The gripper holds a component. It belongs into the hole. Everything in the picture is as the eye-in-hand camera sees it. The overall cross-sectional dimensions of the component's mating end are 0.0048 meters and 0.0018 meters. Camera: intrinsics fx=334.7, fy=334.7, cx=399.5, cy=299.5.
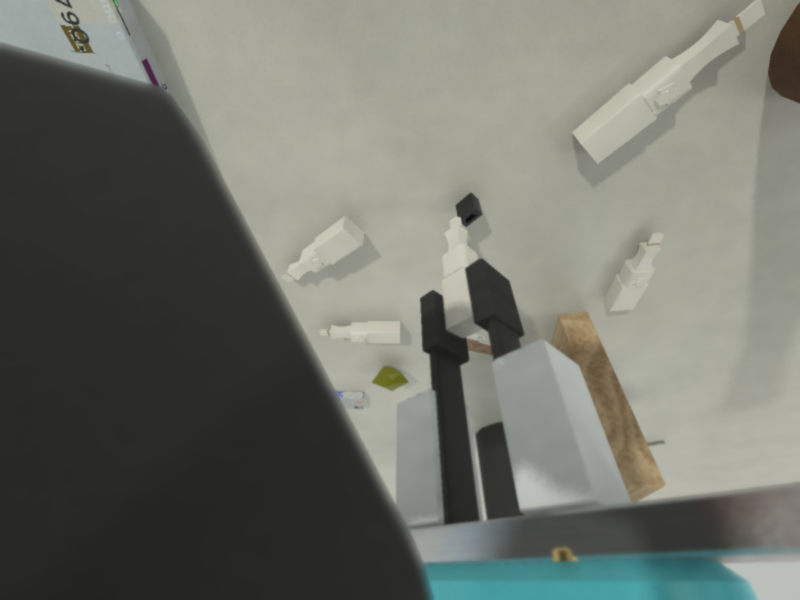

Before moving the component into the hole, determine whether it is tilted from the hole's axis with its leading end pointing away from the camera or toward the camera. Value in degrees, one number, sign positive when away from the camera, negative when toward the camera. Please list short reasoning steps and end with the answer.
If it were straight, the component would be seen about 37° from end-on
It's seen about 43° from end-on
Its tail end leans 43 - 37 = 6° away from the camera, so its leading end points toward the camera
=> -6

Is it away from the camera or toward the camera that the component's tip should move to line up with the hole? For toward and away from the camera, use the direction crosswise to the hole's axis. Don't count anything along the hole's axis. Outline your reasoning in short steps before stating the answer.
Leading end at (454,219), hole at (470,218)
Gap along the axis ≈ 2.0 mm
Pushed straight in, it lands at (453,216)
Its miss has a component of 5.5 px toward the camera
Scale that way ≈ 2.13 px/mm
Offset = 5.5 / 2.13 = 2.6 mm
=> Away

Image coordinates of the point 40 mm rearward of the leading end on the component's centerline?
(466,308)

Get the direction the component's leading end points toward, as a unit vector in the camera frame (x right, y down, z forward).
[-0.01, -0.82, 0.57]
